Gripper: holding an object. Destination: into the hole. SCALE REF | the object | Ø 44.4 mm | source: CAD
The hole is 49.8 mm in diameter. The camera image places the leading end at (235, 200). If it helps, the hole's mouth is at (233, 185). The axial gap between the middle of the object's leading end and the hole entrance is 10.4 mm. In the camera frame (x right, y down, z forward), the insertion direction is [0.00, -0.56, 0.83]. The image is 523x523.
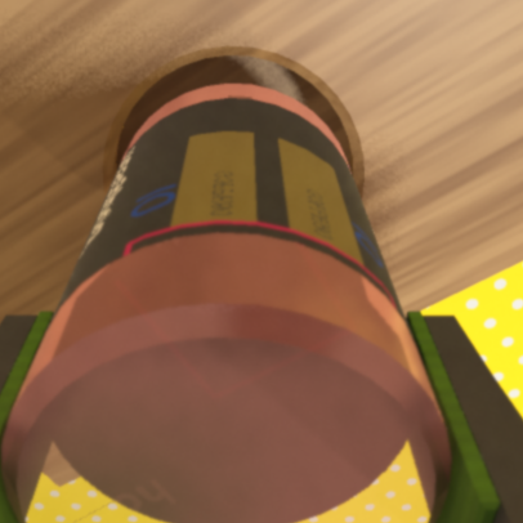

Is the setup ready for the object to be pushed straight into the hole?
Yes. It's lined up and straight, so guide it straight in.
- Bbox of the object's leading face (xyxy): [129, 93, 339, 290]
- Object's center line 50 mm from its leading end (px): (230, 353)
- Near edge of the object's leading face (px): (238, 92)
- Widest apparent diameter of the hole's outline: 242 px
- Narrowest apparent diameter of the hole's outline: 230 px
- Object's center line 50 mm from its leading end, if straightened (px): (231, 353)
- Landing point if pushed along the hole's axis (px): (235, 180)
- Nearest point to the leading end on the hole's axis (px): (233, 205)
